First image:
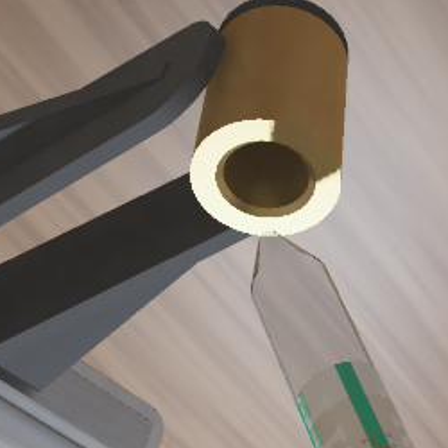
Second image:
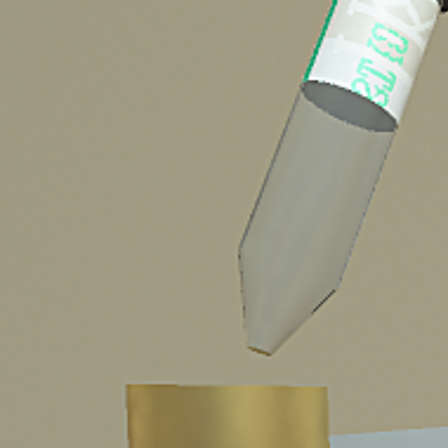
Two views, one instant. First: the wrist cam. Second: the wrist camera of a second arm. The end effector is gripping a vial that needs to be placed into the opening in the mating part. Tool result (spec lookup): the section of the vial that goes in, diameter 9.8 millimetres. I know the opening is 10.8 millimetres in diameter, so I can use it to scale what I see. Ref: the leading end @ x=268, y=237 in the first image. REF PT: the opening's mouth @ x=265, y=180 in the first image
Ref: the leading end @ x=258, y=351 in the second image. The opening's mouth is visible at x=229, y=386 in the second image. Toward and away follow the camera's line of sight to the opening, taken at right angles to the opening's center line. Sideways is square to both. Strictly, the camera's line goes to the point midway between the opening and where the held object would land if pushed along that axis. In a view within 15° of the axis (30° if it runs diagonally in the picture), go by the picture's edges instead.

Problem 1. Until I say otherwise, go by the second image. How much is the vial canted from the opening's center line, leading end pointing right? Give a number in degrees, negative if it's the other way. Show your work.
Leading end at x=258, y=351
30 mm back along its center line: x=359, y=80
If it were straight, that would be at x=248, y=39
The difference has a component of 112.1 px right
At about 10.9 px/mm, that's 112.1 / 10.9 = 10.3 mm
Its rear end leans asin(10.3 / 30) = 20° that way, so its leading end points left
=> -20

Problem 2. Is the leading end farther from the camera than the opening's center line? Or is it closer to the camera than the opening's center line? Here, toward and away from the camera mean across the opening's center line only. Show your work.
The second image: leading end at x=258, y=351, opening at x=229, y=386
The first image: leading end at x=268, y=237, opening at x=265, y=180
Let g be the gap along the axis, d the offset away from the second image's camera, and s the offset to the right in the second image
s ≈ 2.7 mm
In the second image it looks 3.5 mm out along the axis: 1.0 g - 0.01 d = 3.5
In the first image it looks 7.1 mm out along the axis: 0.64 g - 0.74 d + 0.19 s = 7.1
Solving: g = 3.4 mm, d = -5.9 mm
=> closer

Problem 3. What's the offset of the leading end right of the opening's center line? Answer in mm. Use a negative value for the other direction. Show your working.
Leading end at x=258, y=351, opening at x=229, y=386
Gap along the axis ≈ 3.4 mm
Pushed straight in, it lands at x=259, y=385
Its miss has a component of 29.9 px right
Scale that way ≈ 10.95 px/mm
Offset = 29.9 / 10.95 = 2.7 mm
=> +2.7

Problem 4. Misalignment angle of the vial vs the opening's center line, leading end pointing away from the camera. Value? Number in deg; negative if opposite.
-8
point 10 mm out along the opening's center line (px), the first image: x=258, y=234
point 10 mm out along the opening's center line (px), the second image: x=226, y=286
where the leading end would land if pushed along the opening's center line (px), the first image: x=270, y=219
